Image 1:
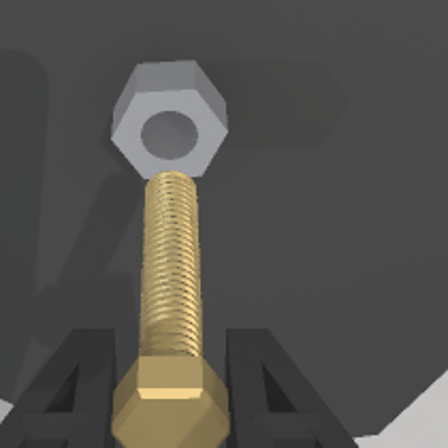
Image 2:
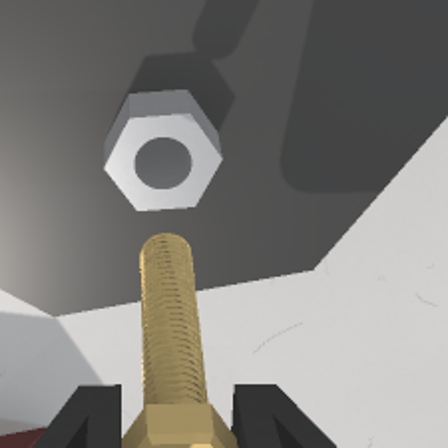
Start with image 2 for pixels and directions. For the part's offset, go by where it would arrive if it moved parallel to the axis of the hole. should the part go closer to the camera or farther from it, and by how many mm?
closer to the camera, 3.0 mm
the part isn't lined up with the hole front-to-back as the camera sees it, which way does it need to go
forward, toward the camera
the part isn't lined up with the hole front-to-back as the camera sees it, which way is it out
back, away from the camera
